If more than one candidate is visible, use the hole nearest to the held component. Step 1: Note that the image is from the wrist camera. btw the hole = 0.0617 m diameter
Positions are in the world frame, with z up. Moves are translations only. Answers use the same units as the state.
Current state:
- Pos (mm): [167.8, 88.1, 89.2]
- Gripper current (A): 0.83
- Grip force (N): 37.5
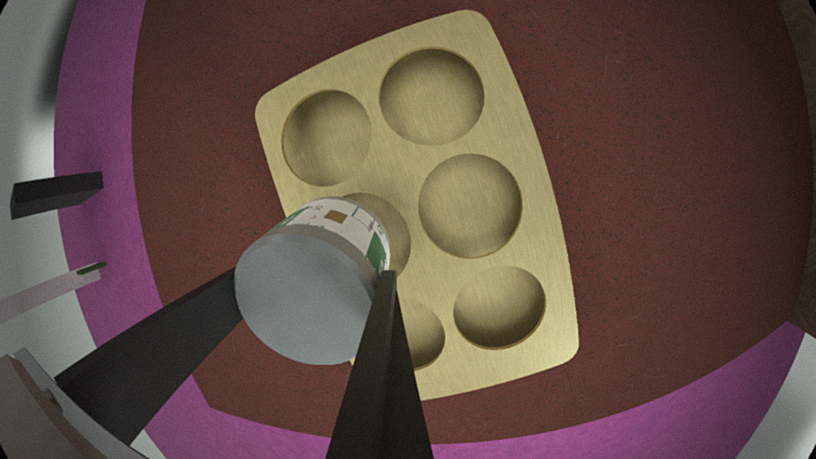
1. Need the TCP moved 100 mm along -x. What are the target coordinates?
[67.8, 88.1, 89.2]
